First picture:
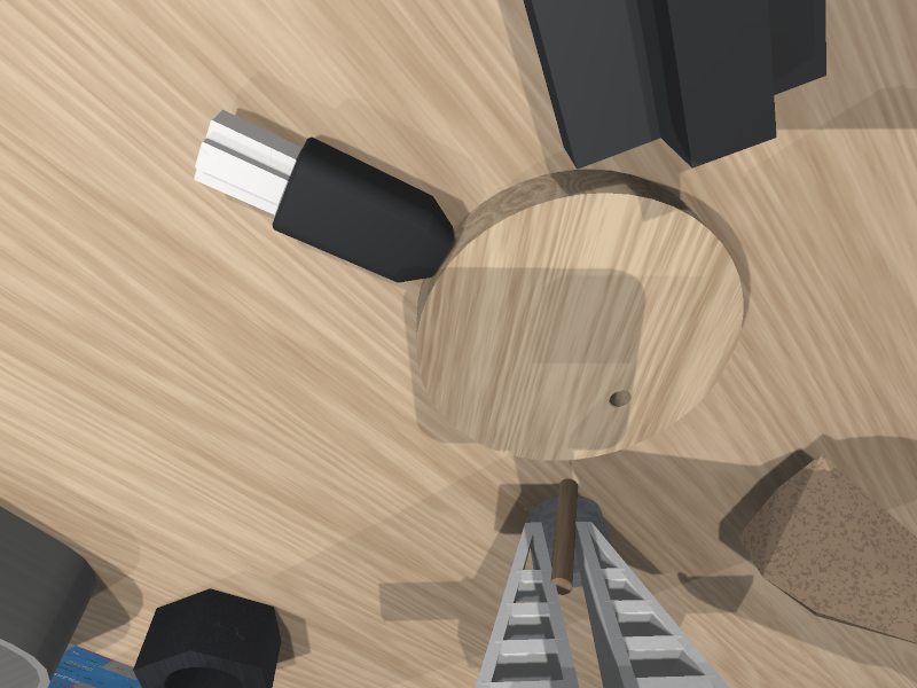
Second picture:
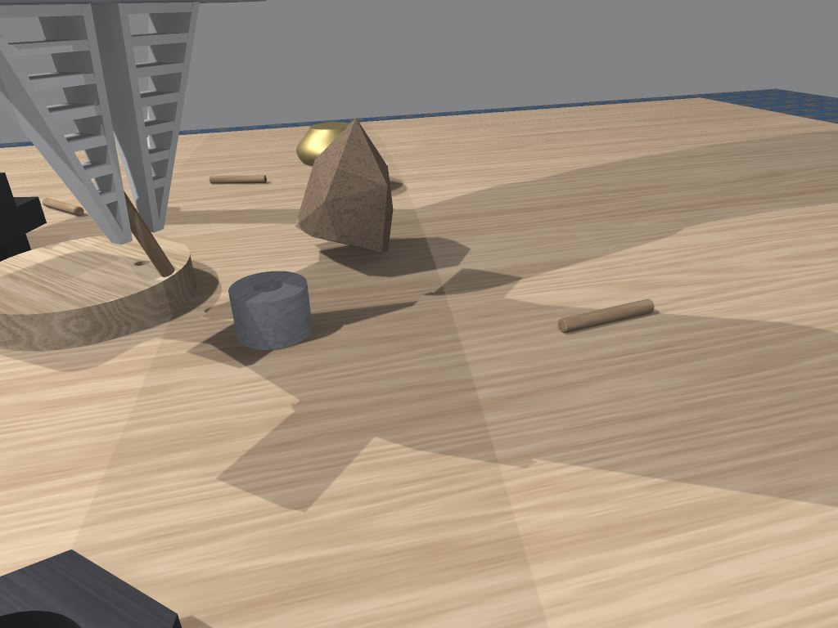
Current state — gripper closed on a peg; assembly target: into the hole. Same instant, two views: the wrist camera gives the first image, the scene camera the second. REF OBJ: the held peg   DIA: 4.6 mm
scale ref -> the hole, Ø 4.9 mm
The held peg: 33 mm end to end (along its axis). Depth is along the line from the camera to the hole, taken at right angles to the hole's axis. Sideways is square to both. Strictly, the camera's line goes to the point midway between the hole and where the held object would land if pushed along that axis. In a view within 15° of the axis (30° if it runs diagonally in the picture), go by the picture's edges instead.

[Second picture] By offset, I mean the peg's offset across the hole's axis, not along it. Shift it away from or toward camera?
Away
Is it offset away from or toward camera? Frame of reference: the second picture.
Toward
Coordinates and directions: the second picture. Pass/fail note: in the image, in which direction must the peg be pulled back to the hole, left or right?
Left
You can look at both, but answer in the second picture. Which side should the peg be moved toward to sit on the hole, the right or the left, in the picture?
left
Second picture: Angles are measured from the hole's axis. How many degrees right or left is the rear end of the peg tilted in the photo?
18° left.
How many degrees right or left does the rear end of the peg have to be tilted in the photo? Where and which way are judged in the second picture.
18° right.
